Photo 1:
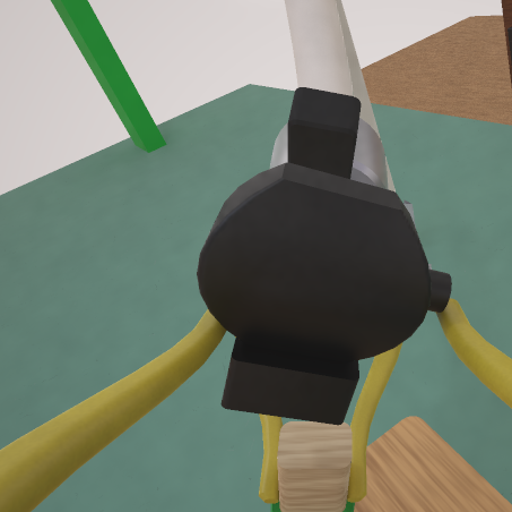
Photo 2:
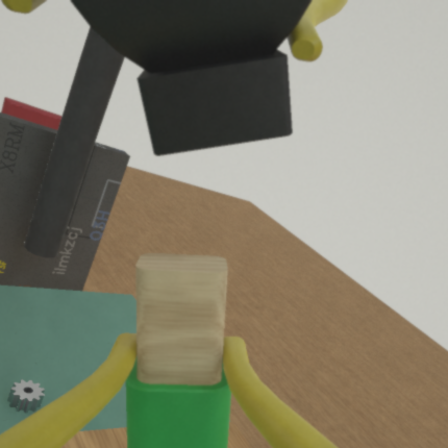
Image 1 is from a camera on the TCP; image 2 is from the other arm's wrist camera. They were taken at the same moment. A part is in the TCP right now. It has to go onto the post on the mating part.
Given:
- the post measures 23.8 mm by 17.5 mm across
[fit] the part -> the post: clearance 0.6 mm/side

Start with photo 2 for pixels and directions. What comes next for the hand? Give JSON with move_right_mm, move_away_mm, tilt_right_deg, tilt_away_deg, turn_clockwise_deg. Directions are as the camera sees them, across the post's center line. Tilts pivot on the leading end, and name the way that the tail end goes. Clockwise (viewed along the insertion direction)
{"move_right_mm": -8.7, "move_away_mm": -1.3, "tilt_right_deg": 12, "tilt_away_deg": 12, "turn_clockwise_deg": 0}

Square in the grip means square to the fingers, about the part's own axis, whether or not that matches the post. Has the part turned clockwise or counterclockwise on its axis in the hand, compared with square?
Counterclockwise
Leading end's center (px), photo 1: [286, 384]
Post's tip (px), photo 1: [315, 444]
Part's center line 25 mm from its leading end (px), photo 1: [307, 312]
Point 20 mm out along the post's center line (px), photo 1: [316, 408]
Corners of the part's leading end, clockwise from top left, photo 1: [235, 346], [341, 365], [343, 426], [219, 409]
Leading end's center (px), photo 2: [221, 133]
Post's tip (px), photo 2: [182, 262]
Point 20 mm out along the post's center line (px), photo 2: [184, 186]
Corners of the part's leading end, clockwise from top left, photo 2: [160, 132], [277, 113], [294, 135], [153, 157]
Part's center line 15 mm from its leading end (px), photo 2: [211, 66]
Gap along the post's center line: 33.0 mm
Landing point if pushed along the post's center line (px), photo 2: [214, 262]
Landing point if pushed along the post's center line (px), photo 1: [288, 448]
